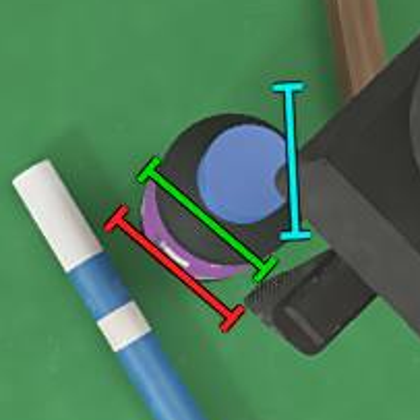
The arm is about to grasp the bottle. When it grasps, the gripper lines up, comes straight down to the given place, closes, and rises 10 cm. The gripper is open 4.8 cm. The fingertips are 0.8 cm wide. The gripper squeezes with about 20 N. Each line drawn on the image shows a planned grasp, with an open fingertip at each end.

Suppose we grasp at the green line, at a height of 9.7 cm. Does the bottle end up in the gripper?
No.
